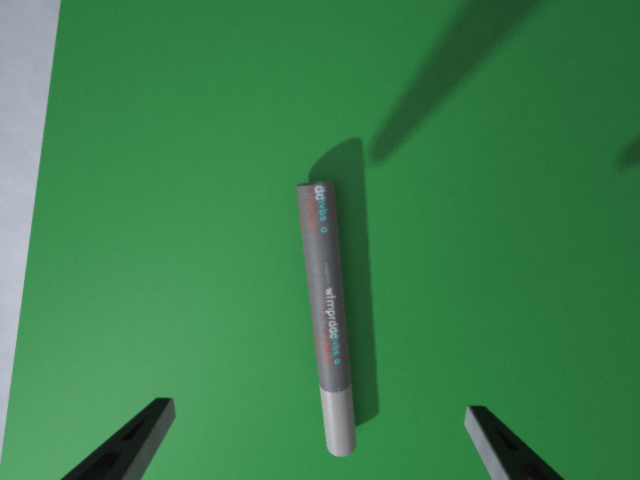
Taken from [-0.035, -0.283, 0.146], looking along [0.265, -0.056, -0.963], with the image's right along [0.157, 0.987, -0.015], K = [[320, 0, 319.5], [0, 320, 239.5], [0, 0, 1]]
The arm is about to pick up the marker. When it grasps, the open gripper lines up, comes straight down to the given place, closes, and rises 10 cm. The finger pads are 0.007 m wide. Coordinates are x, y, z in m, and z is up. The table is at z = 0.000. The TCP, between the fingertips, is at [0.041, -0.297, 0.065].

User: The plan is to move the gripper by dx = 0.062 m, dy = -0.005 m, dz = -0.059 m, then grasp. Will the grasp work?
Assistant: Yes

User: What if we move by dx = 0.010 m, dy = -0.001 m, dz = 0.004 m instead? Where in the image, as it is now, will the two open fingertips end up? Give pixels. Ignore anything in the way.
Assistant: [174, 444] and [469, 452]

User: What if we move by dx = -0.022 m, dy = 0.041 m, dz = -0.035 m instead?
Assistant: [299, 279] and [531, 284]
